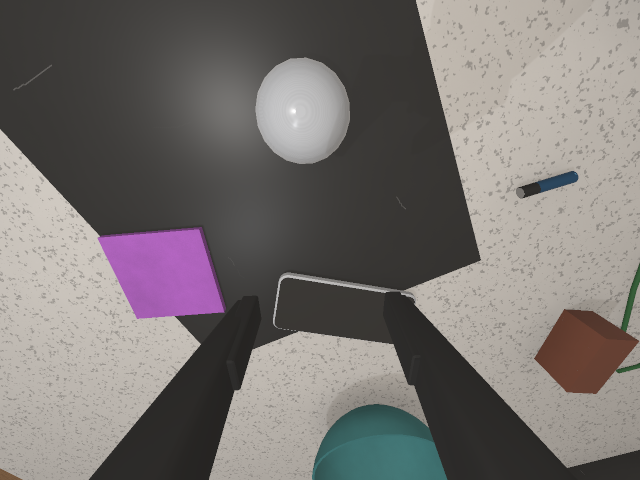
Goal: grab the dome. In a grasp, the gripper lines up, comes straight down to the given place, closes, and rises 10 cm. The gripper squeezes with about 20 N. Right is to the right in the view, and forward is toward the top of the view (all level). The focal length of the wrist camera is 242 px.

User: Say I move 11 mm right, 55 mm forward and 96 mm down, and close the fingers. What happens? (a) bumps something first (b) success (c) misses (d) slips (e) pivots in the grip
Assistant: c

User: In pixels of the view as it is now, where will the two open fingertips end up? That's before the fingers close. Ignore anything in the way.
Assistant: [297, 152] and [372, 150]

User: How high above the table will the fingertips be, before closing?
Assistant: 39 mm
